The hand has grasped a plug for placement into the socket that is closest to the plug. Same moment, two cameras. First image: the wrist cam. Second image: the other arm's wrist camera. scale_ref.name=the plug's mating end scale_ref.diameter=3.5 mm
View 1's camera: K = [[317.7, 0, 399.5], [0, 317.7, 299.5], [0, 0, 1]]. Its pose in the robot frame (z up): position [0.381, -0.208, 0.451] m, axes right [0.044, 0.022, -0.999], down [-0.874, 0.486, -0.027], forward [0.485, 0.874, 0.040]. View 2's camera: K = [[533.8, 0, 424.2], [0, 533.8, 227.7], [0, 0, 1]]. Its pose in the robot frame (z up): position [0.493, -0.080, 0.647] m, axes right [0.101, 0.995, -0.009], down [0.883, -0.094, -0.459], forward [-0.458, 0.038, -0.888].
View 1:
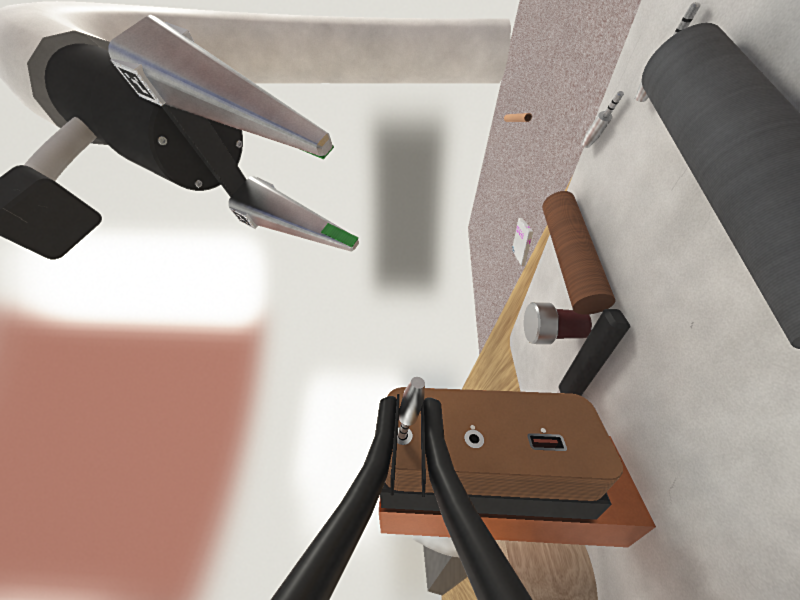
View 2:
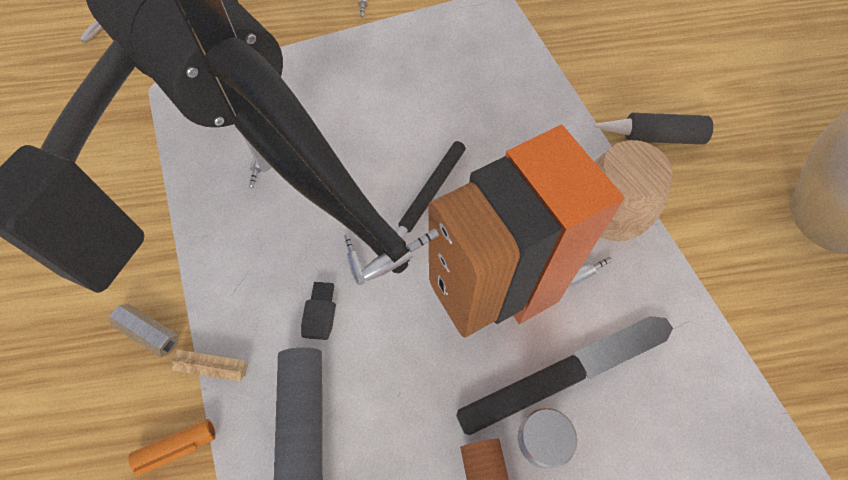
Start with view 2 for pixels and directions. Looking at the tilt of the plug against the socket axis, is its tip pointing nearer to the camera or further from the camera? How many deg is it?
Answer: Nearer, 8°
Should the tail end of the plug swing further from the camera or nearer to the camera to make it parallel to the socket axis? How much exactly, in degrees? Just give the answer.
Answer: Nearer, 8°
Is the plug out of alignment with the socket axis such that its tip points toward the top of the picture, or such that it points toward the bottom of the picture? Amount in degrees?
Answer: Up, 4°
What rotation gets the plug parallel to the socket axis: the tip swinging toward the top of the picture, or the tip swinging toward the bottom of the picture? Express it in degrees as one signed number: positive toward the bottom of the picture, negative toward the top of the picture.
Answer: 4
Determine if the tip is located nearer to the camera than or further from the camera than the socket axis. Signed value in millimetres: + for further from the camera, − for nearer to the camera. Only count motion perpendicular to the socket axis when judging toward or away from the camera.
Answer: 0.2
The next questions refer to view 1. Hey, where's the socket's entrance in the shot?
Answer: (402, 435)
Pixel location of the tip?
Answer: (401, 435)
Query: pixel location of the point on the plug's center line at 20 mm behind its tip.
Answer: (410, 407)
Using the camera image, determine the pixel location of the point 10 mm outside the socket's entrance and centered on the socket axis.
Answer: (402, 422)
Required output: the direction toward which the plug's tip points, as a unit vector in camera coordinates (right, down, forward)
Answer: [-0.16, 0.79, 0.60]
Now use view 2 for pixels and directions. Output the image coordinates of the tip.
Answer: (437, 231)
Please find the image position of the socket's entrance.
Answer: (444, 231)
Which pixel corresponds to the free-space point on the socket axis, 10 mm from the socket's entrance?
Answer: (423, 242)
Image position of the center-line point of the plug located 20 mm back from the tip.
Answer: (395, 257)
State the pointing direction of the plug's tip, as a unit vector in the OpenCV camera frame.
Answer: [0.85, -0.51, 0.08]
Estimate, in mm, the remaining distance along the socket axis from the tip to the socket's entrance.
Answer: 2.3 mm
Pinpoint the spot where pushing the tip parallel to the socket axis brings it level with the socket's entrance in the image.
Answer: (442, 228)
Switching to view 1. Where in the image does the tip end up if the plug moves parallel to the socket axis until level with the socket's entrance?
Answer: (401, 438)
